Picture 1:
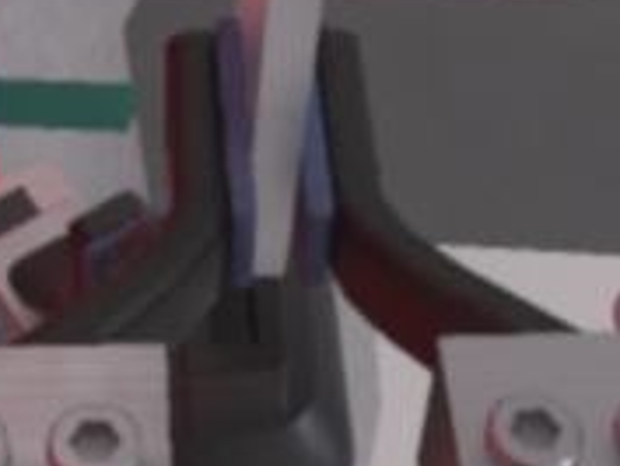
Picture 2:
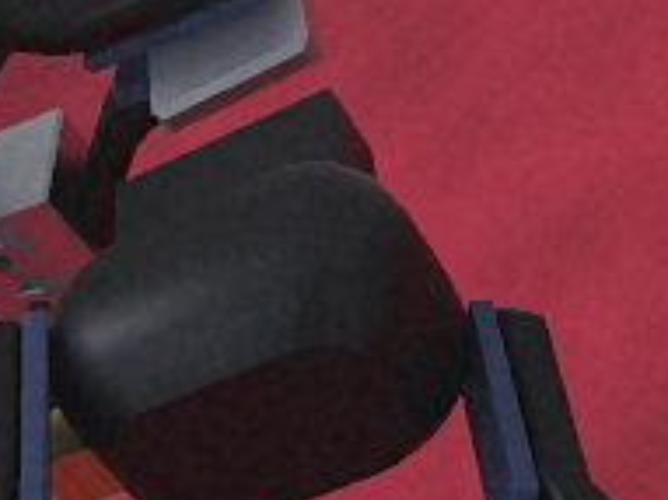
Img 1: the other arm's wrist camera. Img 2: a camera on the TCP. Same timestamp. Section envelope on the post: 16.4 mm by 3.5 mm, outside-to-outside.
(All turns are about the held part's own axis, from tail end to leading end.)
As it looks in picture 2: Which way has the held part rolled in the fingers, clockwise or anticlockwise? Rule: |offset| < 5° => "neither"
Anticlockwise
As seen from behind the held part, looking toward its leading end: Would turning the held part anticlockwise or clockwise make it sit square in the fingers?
Clockwise
